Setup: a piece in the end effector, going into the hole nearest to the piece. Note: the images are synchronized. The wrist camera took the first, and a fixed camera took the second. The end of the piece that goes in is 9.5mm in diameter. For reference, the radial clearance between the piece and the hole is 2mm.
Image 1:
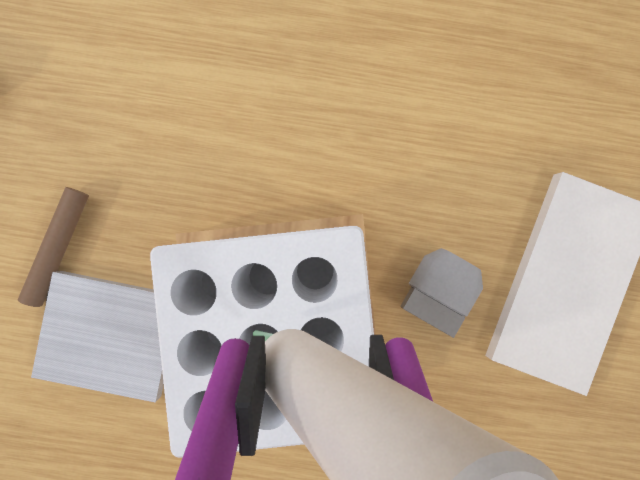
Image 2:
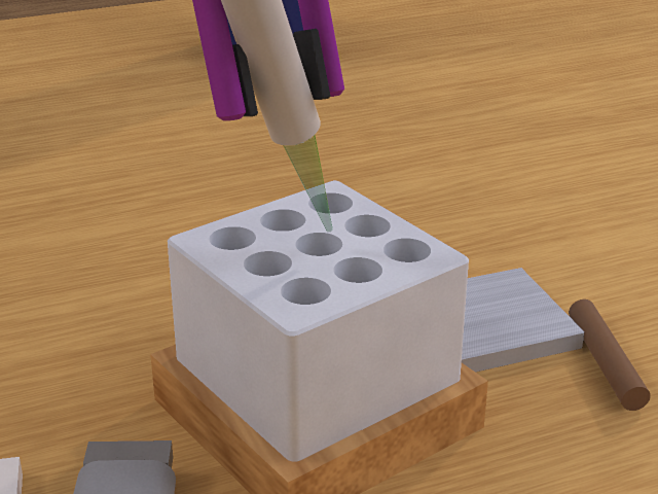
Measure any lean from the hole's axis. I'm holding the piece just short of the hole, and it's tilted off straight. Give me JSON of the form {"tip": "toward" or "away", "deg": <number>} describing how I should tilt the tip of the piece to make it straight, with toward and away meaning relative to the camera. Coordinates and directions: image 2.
{"tip": "toward", "deg": 12}
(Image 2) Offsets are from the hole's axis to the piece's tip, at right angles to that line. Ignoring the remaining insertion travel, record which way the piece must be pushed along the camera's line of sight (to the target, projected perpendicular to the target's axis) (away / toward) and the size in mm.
Away, 4.4 mm
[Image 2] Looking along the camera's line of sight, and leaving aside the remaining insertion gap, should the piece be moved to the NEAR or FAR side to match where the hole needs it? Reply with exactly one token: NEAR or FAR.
FAR
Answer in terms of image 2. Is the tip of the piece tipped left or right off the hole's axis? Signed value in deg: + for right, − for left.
15
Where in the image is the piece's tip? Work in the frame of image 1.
[256, 333]
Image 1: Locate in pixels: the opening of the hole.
[260, 346]
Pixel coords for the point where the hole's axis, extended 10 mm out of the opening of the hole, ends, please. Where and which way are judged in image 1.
[255, 355]
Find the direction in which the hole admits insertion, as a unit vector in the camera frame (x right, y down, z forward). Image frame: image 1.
[-0.01, 0.00, 1.00]
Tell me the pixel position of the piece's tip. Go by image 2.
[329, 229]
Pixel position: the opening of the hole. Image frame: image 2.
[319, 244]
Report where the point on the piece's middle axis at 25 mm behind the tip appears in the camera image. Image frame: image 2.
[306, 161]
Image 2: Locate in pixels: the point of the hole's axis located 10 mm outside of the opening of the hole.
[318, 213]
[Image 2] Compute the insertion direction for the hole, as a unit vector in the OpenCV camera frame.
[0.00, 0.86, 0.50]
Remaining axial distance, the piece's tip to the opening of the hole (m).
0.0072 m
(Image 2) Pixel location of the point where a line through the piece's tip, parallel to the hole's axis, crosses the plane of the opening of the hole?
[329, 251]
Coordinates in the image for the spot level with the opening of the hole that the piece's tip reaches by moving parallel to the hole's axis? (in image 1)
[259, 328]
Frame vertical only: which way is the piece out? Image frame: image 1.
Toward the top
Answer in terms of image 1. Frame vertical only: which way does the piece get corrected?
Toward the bottom
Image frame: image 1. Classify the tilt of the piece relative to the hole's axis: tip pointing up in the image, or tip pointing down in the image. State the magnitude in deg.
2° down
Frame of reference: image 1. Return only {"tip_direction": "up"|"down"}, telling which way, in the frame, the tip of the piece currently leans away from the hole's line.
{"tip_direction": "down"}
